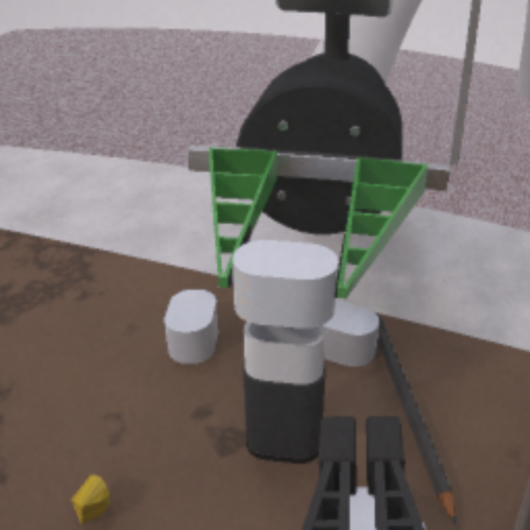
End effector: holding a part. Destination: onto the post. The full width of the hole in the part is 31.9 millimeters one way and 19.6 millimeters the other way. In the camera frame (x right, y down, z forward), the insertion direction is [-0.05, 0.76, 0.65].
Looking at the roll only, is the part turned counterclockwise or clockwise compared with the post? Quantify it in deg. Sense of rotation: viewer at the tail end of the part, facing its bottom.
0°
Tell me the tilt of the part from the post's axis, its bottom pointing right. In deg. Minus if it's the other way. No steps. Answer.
0
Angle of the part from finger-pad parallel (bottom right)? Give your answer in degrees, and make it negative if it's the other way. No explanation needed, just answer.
0
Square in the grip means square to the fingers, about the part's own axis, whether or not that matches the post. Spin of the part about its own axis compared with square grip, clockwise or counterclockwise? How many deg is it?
0°
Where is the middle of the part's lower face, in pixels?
(284, 307)
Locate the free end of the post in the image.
(284, 329)
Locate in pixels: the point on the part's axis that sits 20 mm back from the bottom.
(285, 259)
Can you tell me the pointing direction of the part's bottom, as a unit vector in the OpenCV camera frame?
[-0.05, 0.76, 0.65]
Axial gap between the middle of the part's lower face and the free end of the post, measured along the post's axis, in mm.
10.3 mm
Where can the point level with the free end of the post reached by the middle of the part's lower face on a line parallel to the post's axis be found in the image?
(284, 329)
